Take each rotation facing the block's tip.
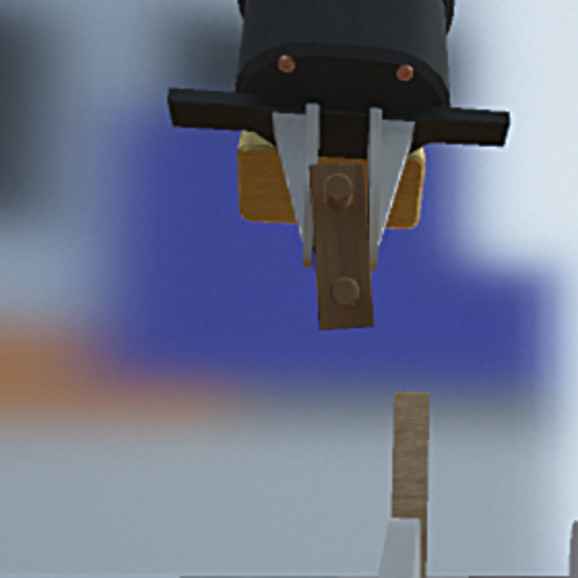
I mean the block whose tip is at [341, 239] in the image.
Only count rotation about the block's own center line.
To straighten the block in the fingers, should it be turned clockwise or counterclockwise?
Clockwise
